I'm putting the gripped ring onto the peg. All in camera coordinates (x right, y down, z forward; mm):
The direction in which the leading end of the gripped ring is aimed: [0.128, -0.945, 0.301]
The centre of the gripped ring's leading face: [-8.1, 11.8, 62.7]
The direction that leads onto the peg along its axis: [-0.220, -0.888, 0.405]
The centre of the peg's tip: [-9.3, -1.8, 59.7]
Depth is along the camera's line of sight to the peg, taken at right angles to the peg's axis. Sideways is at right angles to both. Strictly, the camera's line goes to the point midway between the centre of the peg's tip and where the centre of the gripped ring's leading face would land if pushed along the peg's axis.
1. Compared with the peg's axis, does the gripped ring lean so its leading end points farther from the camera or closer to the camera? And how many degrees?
8.6 degrees closer

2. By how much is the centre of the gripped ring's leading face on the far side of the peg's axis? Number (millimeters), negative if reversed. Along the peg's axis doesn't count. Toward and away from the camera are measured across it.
8.4

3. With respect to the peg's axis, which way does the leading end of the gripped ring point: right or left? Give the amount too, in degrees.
19.4 degrees right

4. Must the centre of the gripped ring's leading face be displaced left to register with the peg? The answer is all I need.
No
